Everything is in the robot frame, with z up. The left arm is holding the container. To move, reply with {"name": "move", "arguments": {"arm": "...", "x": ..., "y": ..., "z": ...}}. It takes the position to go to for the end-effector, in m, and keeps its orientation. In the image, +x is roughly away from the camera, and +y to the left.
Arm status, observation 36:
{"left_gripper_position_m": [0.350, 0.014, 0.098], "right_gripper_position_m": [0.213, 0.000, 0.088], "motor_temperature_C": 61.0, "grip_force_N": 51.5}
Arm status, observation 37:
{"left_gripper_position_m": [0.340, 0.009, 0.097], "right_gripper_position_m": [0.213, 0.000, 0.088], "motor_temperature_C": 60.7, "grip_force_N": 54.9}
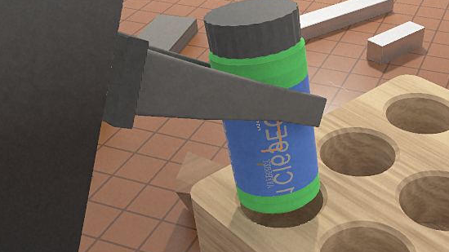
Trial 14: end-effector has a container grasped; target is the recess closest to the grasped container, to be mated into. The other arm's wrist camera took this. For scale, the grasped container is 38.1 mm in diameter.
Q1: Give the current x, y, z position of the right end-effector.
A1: [0.213, 0.000, 0.088]
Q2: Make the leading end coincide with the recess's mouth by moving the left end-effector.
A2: {"name": "move", "arguments": {"arm": "left", "x": 0.344, "y": 0.008, "z": 0.092}}
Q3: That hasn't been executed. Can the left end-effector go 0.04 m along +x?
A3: {"name": "move", "arguments": {"arm": "left", "x": 0.380, "y": 0.009, "z": 0.097}}
